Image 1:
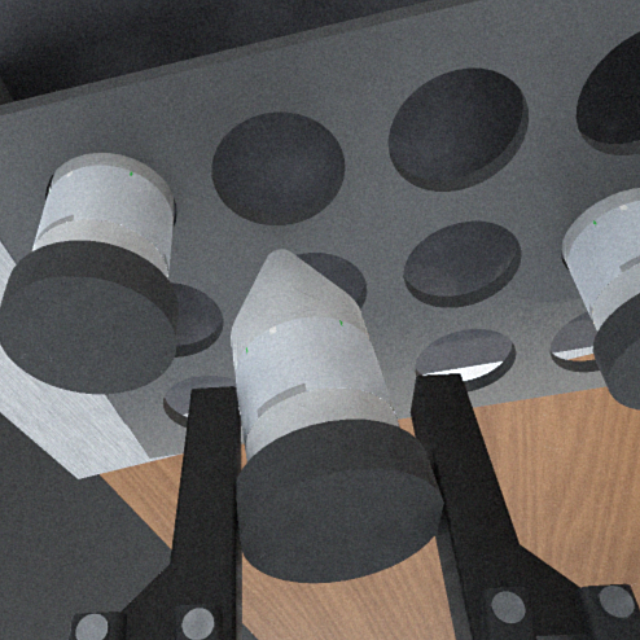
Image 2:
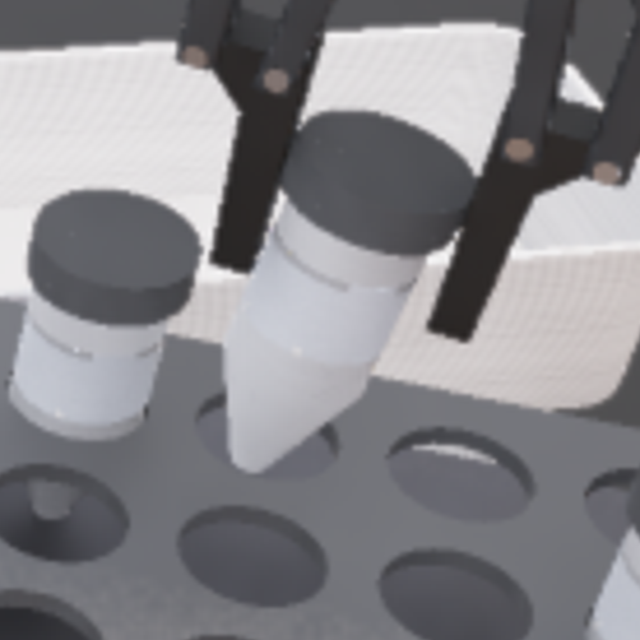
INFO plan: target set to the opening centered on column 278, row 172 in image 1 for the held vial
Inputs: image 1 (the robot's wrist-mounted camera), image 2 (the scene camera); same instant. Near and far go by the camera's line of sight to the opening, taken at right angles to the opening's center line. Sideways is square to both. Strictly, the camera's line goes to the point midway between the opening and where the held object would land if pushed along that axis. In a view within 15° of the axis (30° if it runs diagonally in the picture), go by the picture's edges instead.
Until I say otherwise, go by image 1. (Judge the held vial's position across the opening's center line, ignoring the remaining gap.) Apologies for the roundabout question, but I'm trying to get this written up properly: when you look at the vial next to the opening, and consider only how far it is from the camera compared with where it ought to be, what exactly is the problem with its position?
It's too far from the camera
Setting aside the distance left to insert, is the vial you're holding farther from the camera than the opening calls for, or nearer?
Farther
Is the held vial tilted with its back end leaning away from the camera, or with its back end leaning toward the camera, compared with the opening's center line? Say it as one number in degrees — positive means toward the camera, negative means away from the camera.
4
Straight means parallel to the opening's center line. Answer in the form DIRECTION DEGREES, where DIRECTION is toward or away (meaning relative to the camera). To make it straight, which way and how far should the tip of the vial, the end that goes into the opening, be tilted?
toward 4
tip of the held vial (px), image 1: (280, 261)
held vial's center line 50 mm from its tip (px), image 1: (318, 423)
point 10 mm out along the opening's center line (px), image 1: (280, 200)
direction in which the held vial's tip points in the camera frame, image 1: [-0.13, -0.70, 0.70]
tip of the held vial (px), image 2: (248, 461)
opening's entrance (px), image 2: (267, 433)
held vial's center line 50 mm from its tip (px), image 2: (341, 261)
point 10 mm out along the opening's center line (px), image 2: (279, 396)
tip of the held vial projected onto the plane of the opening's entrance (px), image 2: (239, 487)
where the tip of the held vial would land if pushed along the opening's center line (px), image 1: (279, 241)
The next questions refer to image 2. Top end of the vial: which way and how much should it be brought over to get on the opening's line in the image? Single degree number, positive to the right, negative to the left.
-6°
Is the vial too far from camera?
No
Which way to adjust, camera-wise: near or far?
Far.
